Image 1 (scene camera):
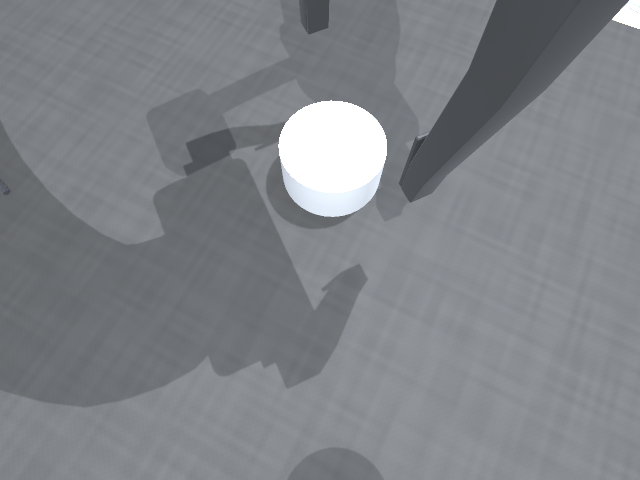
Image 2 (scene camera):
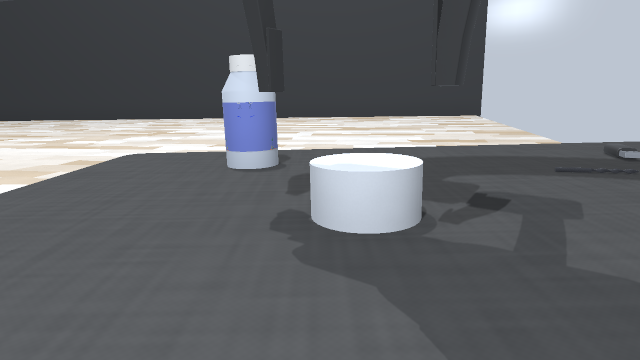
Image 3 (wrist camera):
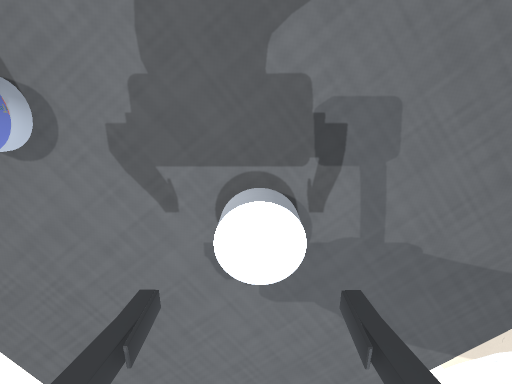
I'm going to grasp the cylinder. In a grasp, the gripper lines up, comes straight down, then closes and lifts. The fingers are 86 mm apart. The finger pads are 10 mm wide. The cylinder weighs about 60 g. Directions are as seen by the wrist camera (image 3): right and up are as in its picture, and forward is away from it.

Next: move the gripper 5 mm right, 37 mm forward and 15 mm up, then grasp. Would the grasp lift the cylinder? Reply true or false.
true
